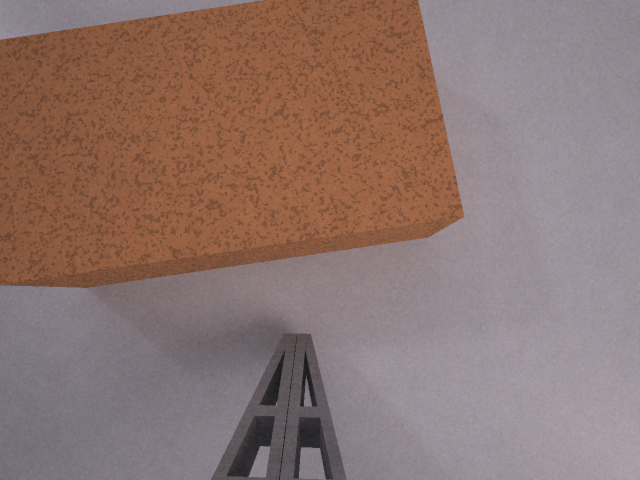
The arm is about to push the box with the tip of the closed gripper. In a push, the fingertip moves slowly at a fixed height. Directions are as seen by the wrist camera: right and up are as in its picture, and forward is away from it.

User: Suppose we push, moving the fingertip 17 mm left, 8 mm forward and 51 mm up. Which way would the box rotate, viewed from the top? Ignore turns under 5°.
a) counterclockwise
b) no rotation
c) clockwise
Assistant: b

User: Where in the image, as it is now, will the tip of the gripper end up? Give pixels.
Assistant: [251, 194]

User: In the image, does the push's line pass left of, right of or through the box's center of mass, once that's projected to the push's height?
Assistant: Through it
